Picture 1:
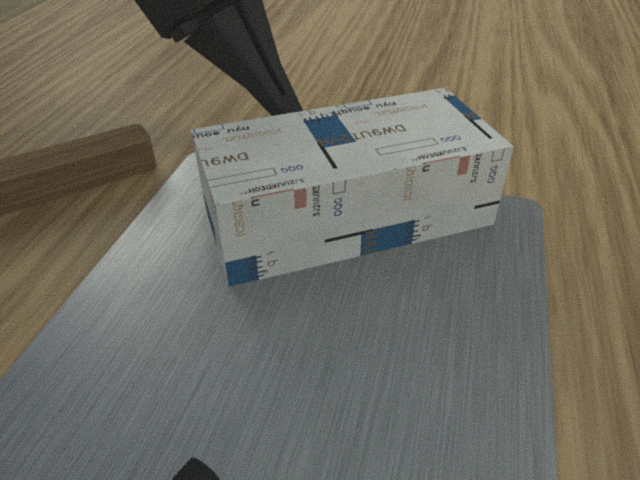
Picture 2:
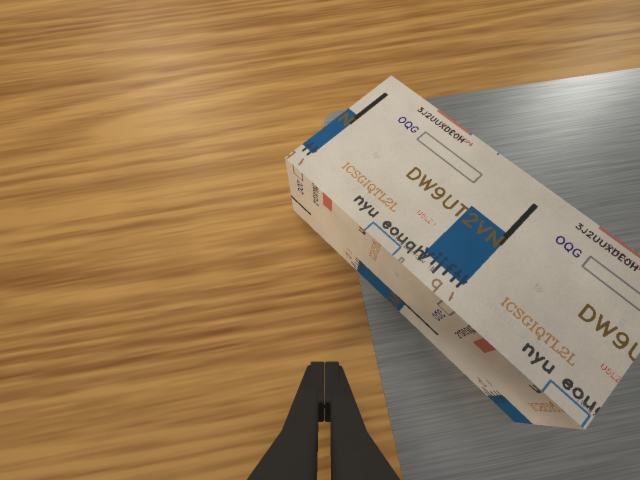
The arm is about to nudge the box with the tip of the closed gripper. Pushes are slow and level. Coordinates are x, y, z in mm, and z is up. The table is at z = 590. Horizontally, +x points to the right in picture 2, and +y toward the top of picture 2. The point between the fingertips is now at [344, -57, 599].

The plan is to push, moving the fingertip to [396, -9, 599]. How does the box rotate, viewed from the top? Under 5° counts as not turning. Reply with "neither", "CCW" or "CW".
neither
